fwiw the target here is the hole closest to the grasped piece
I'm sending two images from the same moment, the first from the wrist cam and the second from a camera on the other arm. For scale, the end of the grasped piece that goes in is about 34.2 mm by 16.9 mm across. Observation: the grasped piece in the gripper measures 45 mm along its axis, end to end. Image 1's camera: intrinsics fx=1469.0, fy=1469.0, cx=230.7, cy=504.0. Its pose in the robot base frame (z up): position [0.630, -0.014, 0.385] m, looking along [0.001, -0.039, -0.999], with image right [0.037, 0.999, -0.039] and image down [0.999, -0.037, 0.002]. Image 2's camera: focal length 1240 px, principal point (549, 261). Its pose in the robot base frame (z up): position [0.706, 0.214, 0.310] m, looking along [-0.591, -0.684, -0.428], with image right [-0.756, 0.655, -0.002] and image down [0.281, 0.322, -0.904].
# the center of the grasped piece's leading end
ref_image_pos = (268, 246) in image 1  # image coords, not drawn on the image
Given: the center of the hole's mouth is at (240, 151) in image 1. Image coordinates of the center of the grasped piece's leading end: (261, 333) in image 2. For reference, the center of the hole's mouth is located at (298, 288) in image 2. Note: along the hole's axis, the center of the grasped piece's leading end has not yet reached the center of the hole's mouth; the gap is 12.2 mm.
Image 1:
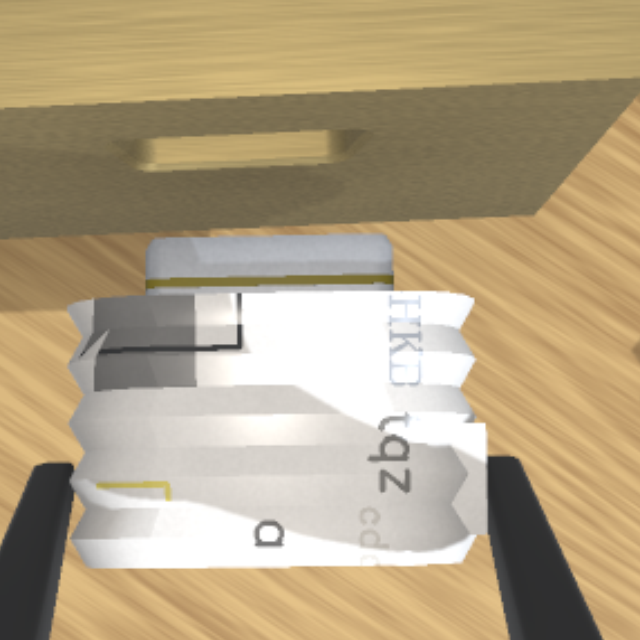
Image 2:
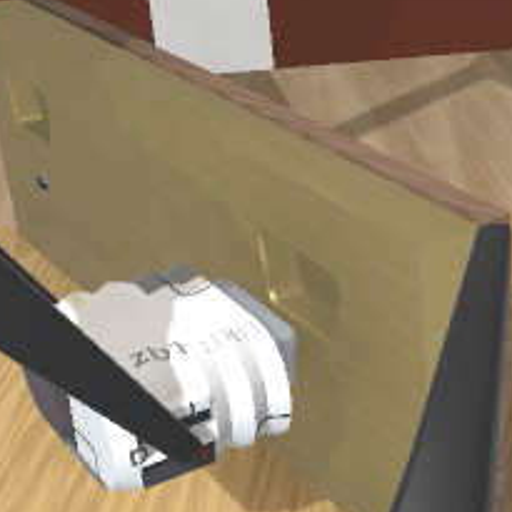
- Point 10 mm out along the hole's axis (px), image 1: (242, 223)
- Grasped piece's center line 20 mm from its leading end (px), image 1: (270, 386)
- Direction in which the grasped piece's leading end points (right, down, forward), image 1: [-0.01, -1.00, 0.01]
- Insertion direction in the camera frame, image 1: [-0.04, -1.00, 0.00]
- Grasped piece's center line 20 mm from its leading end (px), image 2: (178, 361)
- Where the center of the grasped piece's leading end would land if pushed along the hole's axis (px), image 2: (308, 317)
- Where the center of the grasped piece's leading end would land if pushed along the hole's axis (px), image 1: (265, 160)
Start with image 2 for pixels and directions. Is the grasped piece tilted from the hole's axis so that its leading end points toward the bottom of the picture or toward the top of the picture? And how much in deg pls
1° down
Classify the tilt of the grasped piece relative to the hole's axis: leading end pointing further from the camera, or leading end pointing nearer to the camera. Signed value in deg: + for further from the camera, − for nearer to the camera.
-1
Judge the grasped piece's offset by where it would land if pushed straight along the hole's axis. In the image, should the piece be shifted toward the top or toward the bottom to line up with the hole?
Toward the top
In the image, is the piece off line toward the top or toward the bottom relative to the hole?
Toward the bottom
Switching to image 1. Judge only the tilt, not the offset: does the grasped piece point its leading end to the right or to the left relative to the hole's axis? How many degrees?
1° right
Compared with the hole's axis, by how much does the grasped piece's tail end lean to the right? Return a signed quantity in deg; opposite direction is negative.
-1
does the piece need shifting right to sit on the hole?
no
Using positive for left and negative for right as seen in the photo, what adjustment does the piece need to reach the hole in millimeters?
+4 mm
